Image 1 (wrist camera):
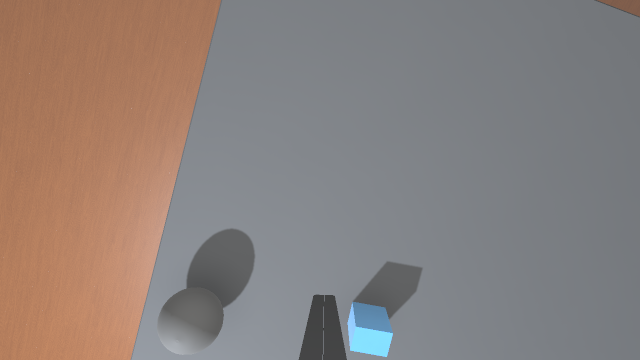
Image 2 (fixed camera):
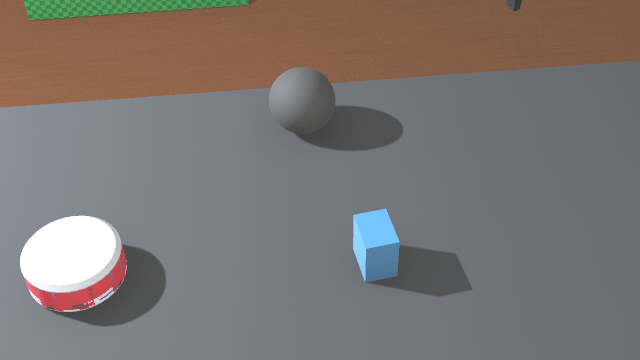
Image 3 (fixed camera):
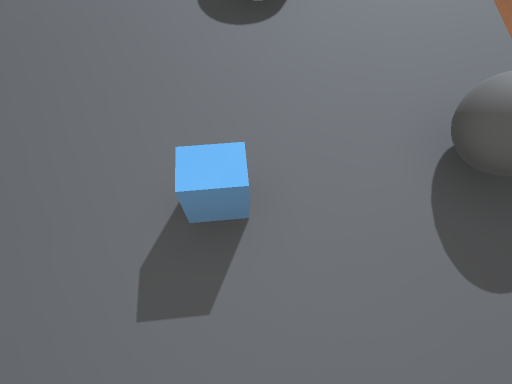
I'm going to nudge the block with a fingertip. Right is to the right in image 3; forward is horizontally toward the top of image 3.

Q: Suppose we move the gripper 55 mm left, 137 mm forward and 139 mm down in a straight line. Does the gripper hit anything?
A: No
